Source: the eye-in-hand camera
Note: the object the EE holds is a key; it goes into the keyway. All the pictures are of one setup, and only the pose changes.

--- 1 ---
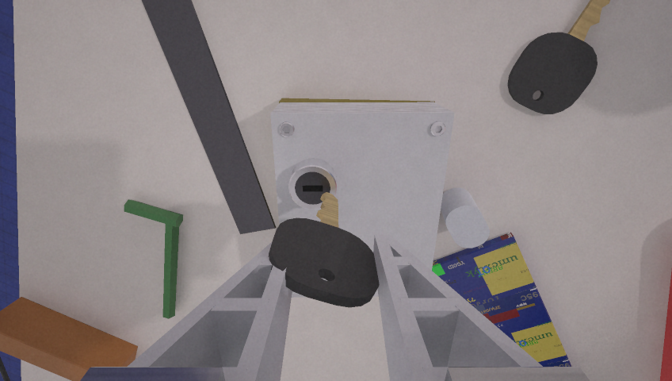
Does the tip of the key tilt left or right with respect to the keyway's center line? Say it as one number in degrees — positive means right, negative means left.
+1
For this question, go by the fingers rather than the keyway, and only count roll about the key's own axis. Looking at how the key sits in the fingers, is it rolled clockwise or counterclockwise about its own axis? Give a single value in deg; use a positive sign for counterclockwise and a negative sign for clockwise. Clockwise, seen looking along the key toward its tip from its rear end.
-21
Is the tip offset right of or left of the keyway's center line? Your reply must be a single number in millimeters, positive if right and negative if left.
+6
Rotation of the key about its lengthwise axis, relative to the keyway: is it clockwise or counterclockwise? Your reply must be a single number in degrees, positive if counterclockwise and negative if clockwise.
-21

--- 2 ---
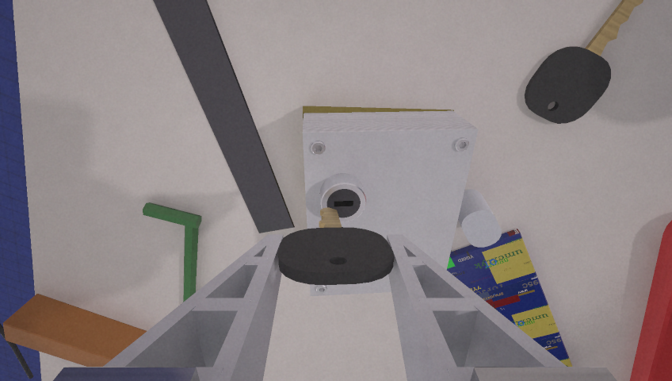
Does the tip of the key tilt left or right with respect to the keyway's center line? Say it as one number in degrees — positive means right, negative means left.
-3
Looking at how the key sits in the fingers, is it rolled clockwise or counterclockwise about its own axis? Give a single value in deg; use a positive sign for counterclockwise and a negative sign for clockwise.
0
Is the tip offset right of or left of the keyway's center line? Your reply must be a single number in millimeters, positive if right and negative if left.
-6
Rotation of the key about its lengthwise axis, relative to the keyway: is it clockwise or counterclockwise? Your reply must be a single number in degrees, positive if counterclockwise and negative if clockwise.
-1
